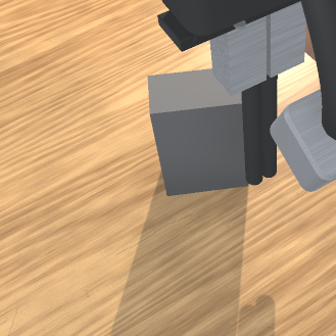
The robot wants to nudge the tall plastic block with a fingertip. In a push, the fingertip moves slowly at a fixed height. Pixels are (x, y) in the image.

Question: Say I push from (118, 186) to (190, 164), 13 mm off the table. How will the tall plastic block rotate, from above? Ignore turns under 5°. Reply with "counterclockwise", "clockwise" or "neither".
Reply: neither
